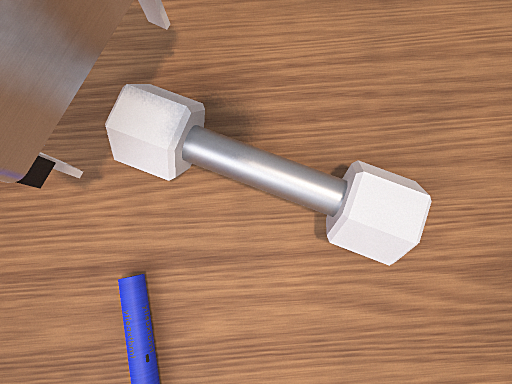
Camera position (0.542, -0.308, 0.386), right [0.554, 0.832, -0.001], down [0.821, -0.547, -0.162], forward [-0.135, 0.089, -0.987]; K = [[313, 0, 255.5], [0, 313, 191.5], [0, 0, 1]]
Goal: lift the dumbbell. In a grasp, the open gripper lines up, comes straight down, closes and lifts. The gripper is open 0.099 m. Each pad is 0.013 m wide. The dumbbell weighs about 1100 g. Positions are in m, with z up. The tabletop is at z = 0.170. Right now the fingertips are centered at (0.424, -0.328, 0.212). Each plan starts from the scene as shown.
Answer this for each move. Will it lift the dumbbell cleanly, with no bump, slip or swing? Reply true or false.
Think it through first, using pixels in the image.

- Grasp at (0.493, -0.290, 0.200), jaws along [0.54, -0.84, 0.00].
Open fingertips: (202, 232) and (268, 88)
Their height above the table: 0.030 m
Way in: clear.
The fingers overlap it by 0.006 m from their tips.
They meet a corner or a slope.
That's too steep for friction to hold.
Answer: false

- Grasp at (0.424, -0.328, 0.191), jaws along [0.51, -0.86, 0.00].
Open fingertips: (93, 175) and (167, 47)
Their height above the table: 0.021 m
Way in: clear.
The fingers overlap it by 0.027 m from their tips.
They meet a corner or a slope.
That's too steep for friction to hold.
Answer: false
